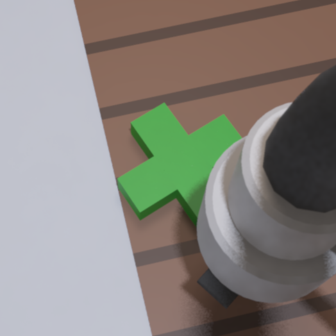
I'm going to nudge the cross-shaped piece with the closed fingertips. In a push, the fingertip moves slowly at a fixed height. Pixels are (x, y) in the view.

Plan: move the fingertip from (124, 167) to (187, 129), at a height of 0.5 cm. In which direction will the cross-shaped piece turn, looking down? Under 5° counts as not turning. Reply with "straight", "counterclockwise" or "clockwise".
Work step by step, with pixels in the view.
In the view, it goes mostly right.
The center of mass is at (182, 167).
The push's line passes above the center of mass.
Pushing right, above the center of mass, turns it clockwise.
Answer: clockwise
